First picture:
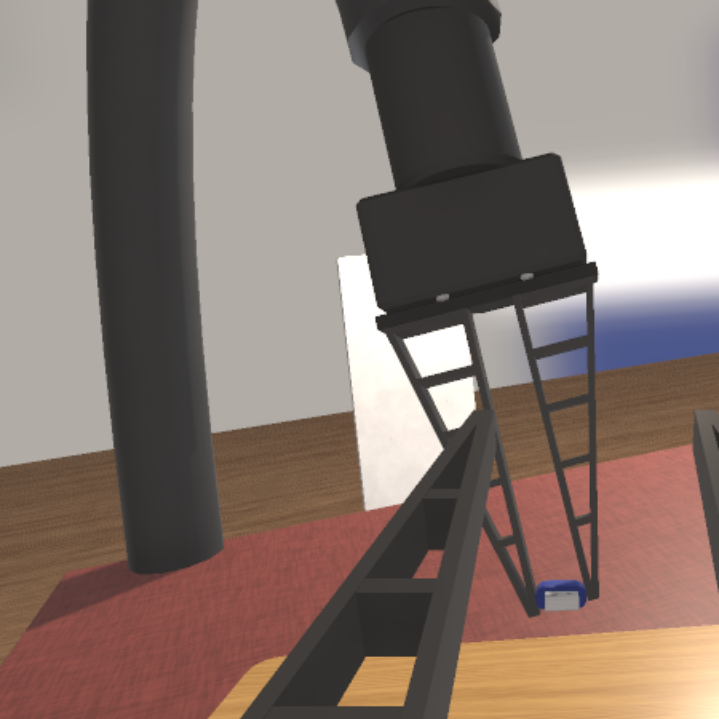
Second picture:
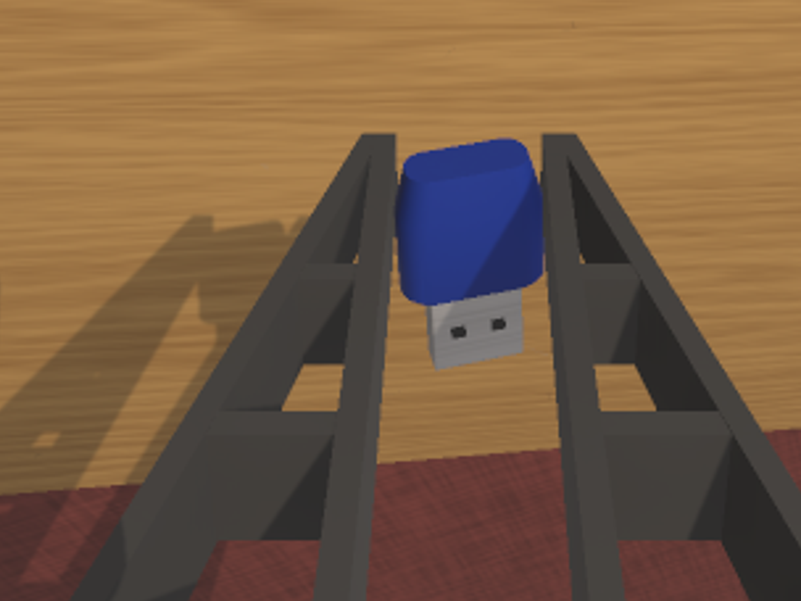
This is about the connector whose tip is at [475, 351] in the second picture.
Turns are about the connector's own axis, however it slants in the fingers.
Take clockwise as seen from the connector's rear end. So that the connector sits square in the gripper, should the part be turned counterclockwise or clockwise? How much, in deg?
14° clockwise
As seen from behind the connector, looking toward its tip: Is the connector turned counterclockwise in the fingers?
Yes
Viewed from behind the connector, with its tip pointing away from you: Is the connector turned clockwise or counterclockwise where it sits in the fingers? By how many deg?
14° counterclockwise
